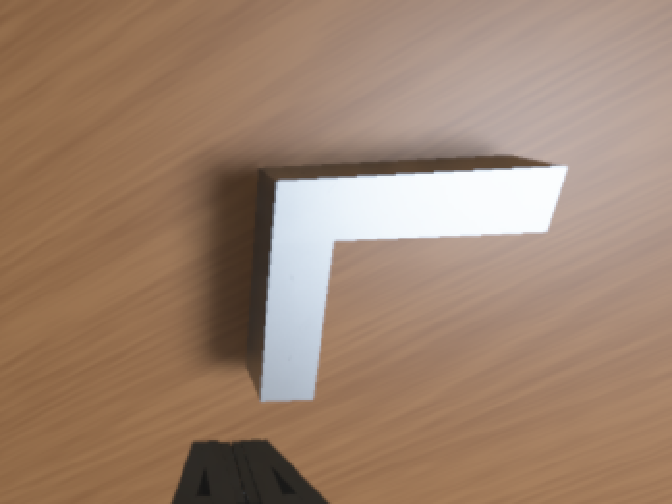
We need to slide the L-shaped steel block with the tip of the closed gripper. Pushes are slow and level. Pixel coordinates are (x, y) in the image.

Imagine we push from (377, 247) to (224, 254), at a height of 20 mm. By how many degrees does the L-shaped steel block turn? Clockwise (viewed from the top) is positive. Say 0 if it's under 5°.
0
